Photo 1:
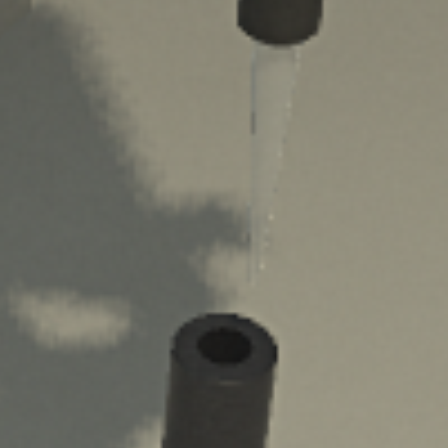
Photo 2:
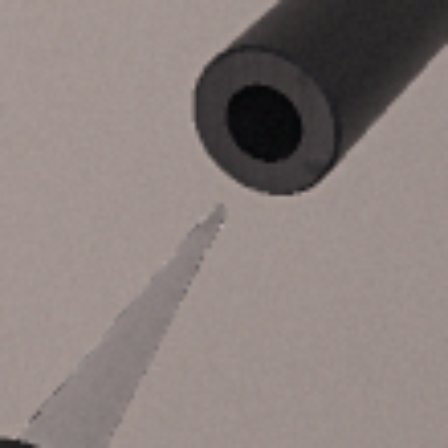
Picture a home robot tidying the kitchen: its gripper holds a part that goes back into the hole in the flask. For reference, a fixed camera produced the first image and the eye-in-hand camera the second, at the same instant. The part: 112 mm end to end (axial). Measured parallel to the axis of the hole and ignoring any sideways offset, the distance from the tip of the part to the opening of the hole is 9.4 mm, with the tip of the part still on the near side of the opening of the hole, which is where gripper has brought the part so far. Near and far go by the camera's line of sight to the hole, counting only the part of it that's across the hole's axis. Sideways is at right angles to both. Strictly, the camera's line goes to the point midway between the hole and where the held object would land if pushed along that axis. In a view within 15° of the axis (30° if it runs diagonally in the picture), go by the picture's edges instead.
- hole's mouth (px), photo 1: (225, 346)
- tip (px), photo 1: (253, 281)
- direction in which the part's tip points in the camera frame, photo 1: [0.02, 0.79, 0.61]
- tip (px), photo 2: (219, 210)
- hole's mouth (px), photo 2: (263, 123)
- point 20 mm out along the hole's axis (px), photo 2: (147, 238)
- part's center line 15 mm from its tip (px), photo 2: (149, 314)
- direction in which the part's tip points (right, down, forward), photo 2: [0.35, -0.55, 0.76]
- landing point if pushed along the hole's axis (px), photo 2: (270, 158)
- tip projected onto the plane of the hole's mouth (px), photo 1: (246, 339)

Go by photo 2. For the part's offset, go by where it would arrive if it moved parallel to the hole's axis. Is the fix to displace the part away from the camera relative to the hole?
No

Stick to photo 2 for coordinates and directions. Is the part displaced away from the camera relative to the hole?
Yes

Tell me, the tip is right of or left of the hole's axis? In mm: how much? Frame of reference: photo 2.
2.3 mm right

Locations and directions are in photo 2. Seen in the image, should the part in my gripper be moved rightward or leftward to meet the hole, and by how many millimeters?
Leftward, 2.3 mm
